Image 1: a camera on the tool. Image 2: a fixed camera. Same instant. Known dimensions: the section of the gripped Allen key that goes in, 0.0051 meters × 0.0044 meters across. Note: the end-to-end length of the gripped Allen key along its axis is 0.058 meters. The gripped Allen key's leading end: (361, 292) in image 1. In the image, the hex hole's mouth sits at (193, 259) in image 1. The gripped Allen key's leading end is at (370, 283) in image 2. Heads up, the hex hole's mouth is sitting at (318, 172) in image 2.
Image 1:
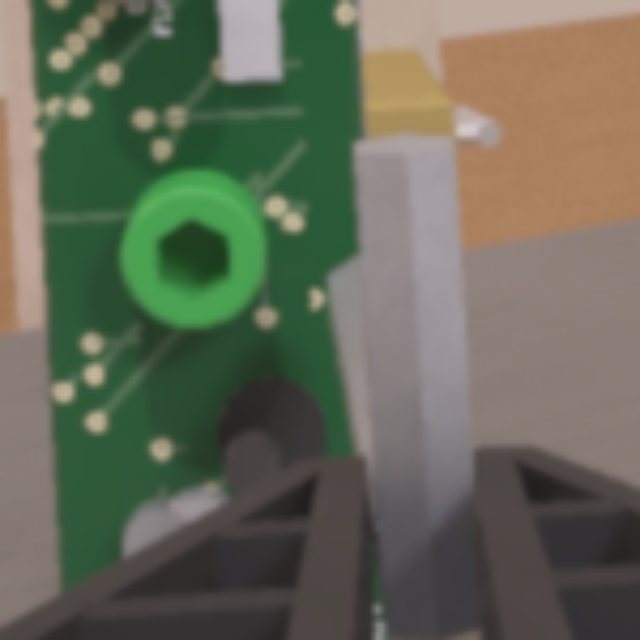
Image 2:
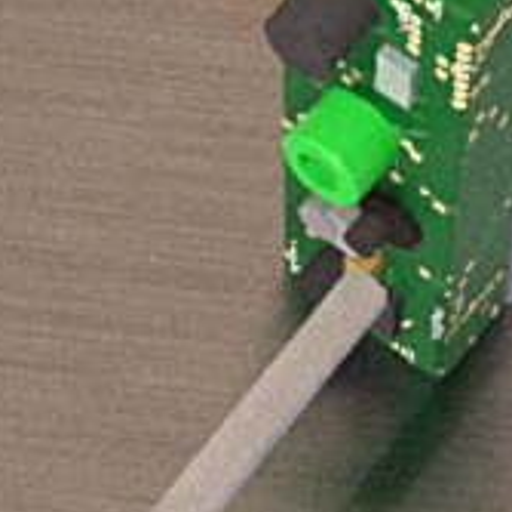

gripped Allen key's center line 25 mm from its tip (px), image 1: (386, 393)
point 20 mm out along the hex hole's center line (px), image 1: (181, 326)
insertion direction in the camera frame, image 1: [-0.04, -0.05, 1.00]
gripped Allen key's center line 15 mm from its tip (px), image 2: (276, 398)
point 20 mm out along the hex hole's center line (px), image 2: (188, 315)
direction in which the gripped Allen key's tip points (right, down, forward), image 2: [0.60, -0.66, 0.45]
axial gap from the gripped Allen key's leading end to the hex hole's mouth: 5.8 mm
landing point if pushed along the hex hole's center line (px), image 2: (406, 242)
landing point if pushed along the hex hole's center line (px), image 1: (359, 274)

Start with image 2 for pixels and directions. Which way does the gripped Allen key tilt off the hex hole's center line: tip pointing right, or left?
left

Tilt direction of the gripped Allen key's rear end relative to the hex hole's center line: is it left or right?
right
